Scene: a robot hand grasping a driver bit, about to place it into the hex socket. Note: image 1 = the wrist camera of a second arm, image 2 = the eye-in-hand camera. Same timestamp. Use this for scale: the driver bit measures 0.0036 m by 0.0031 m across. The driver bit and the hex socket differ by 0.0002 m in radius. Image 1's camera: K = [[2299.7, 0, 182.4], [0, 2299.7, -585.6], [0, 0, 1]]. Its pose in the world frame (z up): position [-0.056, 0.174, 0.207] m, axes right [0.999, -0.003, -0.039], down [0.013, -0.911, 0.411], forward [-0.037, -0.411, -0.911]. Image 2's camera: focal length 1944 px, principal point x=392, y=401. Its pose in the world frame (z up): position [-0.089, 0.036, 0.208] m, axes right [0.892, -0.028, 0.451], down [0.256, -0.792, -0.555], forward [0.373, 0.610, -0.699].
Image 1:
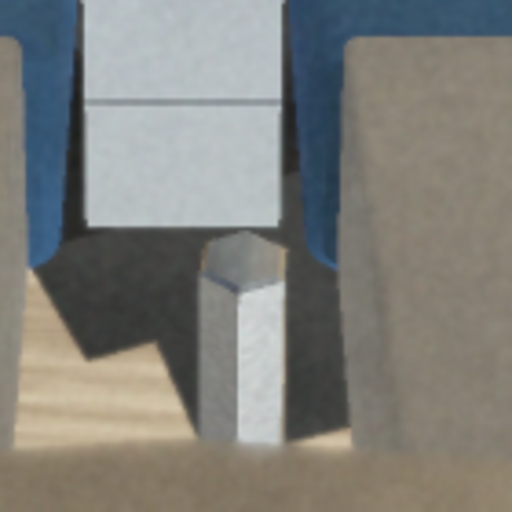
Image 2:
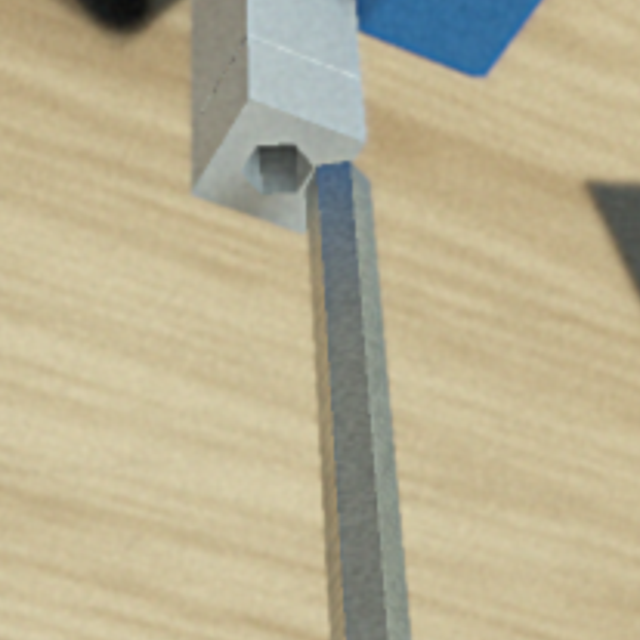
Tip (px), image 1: x=243, y=257
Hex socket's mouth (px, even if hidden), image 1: x=182, y=160
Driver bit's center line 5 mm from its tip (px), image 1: x=242, y=363
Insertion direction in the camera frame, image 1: [0.00, -0.94, -0.34]
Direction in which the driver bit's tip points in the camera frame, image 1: [0.00, -0.94, -0.33]
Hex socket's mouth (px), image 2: x=277, y=169
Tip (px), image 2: x=337, y=181
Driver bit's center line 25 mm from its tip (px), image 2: x=364, y=550
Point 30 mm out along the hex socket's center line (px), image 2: x=294, y=613
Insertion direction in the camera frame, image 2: [-0.06, -0.74, 0.67]
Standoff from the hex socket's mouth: 0.002 m
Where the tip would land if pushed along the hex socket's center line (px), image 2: x=335, y=151
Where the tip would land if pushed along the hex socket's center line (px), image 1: x=243, y=203
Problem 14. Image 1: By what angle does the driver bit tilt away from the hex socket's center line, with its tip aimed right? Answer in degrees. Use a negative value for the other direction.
-0.1
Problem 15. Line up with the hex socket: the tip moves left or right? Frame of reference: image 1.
Left
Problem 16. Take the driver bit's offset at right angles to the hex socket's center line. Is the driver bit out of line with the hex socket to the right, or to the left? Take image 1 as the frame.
right
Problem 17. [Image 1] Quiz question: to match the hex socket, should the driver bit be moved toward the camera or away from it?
Away from it
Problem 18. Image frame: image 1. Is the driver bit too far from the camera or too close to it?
Too close to the camera, by 3 mm.
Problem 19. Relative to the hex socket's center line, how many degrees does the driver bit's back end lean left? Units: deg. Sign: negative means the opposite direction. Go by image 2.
-0.1
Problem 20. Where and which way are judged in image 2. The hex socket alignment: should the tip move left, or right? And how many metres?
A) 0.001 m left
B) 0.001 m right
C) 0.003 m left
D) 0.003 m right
C
